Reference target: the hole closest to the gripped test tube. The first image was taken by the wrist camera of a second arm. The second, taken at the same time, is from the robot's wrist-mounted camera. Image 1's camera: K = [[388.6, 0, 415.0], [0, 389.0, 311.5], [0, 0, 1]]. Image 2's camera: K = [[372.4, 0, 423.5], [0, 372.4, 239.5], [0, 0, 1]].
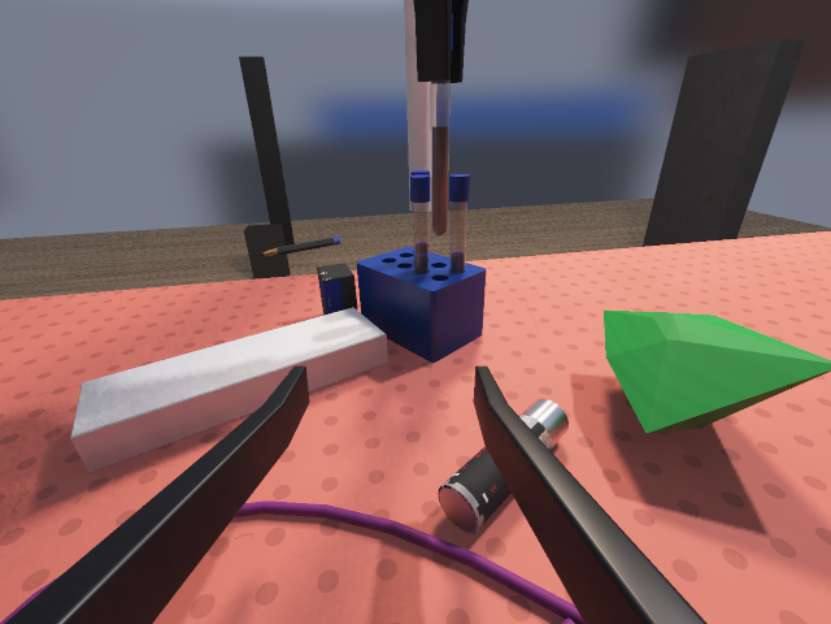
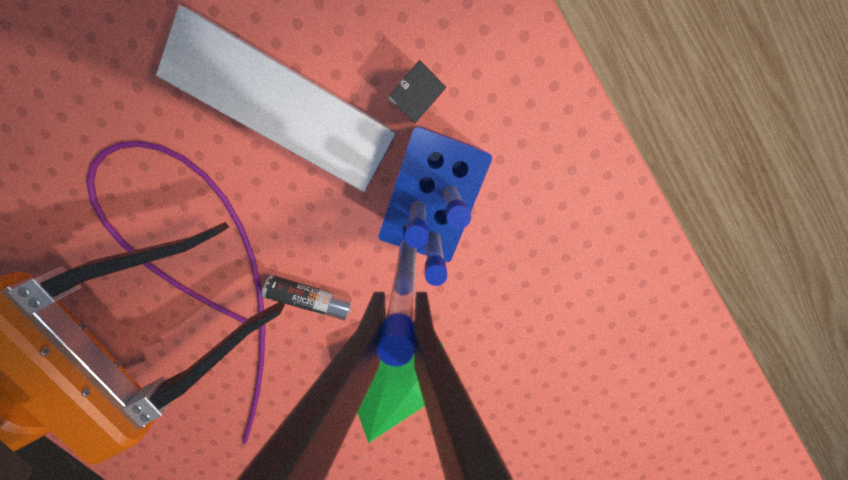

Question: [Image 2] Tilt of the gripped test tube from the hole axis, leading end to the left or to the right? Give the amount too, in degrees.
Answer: 0°
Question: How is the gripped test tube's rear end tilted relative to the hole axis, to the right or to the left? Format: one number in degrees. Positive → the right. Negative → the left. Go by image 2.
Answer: 0
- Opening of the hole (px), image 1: x=440, y=277
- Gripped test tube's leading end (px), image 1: x=439, y=236
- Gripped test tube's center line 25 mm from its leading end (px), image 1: x=439, y=190
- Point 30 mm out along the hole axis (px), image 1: x=440, y=227
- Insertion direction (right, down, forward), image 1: [0.02, 0.90, 0.44]
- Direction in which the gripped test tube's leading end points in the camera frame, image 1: [0.03, 0.90, 0.44]
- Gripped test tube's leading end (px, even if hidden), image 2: x=408, y=244
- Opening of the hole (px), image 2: x=410, y=231
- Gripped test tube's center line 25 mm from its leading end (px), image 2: x=406, y=260
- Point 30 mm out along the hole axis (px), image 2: x=408, y=247
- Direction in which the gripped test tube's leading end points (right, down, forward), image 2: [0.00, -0.31, 0.95]
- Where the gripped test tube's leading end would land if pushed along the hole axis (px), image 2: x=410, y=231
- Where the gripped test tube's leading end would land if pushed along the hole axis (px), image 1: x=439, y=277
